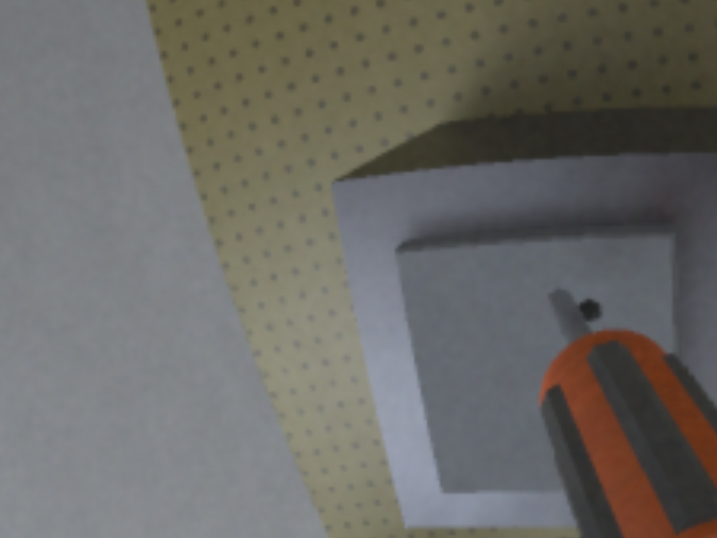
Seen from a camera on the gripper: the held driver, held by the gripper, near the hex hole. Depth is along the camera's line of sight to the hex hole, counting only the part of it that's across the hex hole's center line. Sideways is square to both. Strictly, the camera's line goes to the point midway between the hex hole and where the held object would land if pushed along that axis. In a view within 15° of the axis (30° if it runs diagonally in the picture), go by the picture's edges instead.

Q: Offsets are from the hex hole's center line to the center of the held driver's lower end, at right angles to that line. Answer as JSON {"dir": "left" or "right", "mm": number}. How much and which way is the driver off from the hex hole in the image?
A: {"dir": "left", "mm": 6.9}
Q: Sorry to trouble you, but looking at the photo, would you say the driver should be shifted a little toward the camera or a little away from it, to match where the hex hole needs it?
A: away
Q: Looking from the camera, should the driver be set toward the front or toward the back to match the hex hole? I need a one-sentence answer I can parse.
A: It should be set toward the back.
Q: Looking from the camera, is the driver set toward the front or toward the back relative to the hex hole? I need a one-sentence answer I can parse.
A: It is set toward the front.
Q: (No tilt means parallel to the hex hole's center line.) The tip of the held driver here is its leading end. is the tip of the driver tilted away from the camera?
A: yes
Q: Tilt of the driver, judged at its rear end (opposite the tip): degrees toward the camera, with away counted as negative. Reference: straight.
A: 7°
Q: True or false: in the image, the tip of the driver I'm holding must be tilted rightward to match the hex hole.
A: True
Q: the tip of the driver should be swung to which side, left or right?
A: right
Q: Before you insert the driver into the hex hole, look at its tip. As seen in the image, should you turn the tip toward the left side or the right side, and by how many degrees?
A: The right side, 17 degrees
